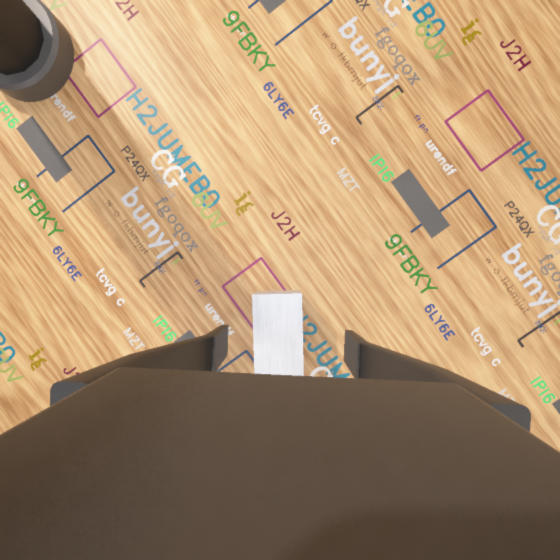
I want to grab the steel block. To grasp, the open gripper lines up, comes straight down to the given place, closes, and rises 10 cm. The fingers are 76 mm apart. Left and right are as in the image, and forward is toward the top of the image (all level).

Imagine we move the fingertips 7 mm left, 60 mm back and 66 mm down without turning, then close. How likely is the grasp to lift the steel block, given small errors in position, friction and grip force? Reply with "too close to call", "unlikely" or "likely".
too close to call

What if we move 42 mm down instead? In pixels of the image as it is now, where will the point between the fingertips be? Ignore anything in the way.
(286, 328)

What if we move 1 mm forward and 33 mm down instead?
(286, 330)
